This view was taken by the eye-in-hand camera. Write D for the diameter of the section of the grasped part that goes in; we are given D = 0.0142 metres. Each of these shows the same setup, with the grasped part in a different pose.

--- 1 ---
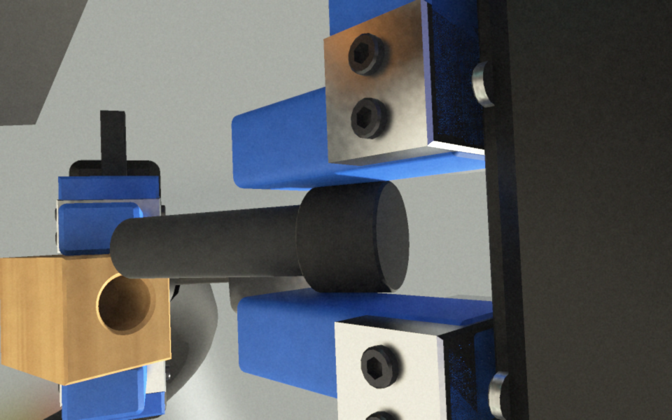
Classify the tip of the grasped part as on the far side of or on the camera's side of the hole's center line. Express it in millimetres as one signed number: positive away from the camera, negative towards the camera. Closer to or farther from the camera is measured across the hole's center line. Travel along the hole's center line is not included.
-8
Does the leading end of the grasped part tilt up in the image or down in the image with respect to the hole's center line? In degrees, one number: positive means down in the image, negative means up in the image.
2
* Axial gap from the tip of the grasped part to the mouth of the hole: 15 mm

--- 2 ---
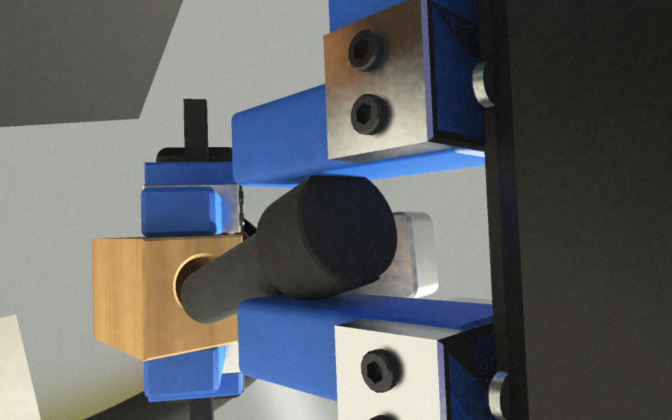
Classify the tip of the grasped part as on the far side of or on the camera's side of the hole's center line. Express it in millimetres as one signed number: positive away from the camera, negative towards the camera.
0
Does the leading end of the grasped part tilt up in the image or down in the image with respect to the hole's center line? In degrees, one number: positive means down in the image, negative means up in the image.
14
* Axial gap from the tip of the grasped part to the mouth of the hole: 4 mm

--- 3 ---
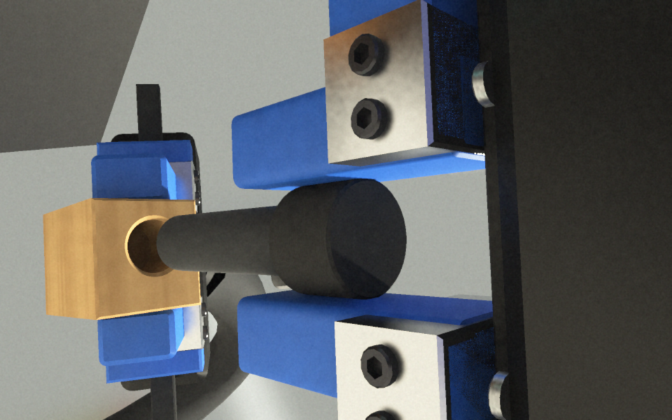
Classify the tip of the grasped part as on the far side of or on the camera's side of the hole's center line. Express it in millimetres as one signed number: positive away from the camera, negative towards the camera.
2
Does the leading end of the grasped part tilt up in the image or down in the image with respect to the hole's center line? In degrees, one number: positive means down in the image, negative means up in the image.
-3
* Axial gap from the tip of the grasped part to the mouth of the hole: 11 mm

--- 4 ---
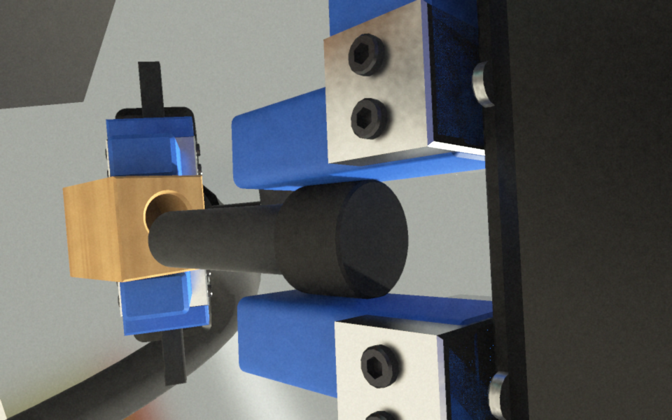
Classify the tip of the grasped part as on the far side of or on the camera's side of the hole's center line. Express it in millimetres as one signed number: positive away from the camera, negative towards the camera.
-13
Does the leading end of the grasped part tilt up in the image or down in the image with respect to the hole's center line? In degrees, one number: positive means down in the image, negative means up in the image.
-1
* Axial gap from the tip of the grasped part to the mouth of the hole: 25 mm

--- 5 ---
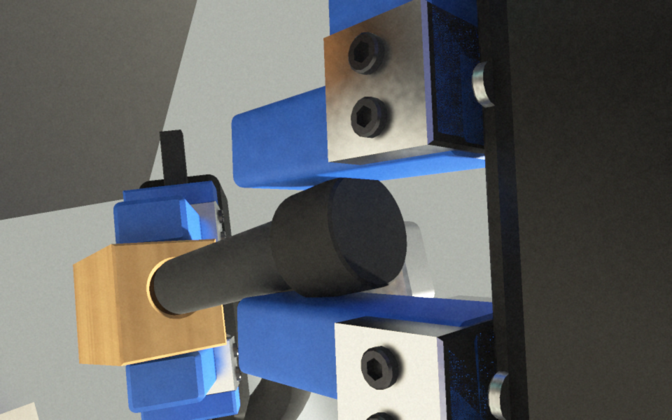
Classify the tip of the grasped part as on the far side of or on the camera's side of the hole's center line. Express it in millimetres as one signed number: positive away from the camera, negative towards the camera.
-3
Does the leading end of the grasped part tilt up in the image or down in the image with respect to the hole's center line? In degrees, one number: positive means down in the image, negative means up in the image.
2
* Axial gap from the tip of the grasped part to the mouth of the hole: 8 mm

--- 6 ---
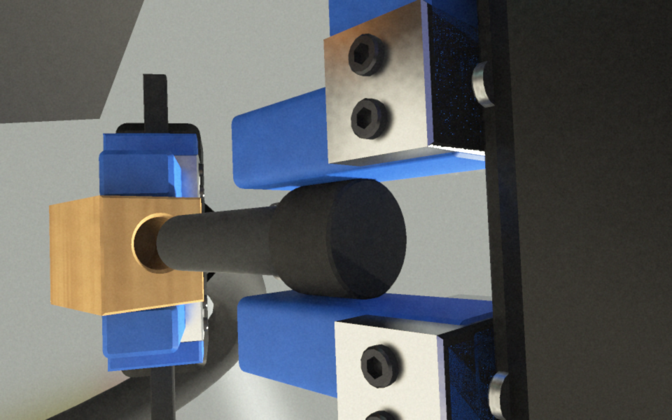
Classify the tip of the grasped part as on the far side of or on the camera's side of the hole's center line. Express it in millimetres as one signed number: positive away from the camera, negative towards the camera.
0
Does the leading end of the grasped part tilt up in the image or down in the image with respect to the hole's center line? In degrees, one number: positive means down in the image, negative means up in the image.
0
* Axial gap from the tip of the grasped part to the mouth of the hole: 12 mm

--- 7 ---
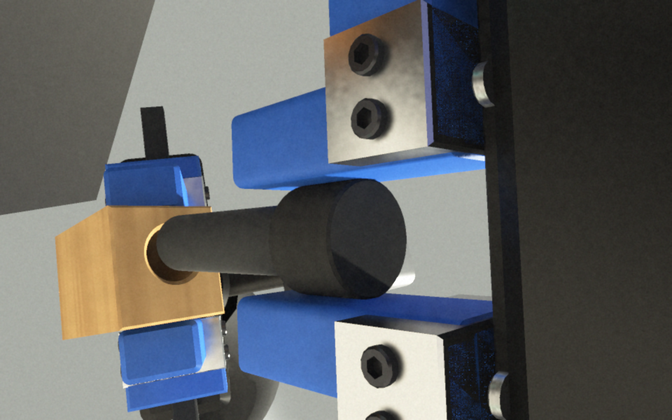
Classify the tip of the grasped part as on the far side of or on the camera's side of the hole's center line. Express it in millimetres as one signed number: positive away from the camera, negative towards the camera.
1
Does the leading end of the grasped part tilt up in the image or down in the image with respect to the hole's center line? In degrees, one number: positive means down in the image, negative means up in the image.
-9
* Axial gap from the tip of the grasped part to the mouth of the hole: 4 mm

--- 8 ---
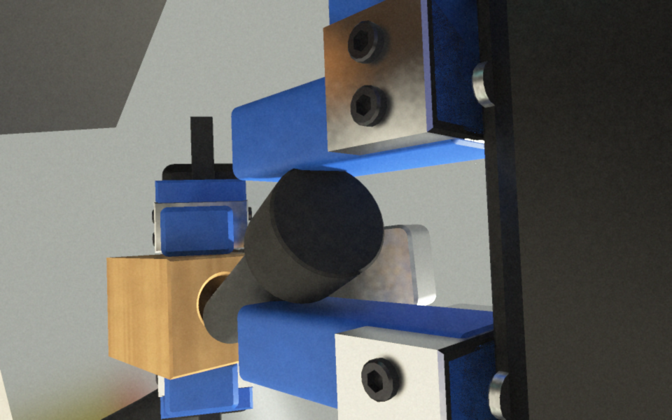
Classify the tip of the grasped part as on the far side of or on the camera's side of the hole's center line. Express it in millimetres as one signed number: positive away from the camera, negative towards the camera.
-1
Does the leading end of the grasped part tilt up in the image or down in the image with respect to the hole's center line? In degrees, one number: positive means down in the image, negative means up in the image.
17
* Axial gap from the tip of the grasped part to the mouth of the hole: 5 mm
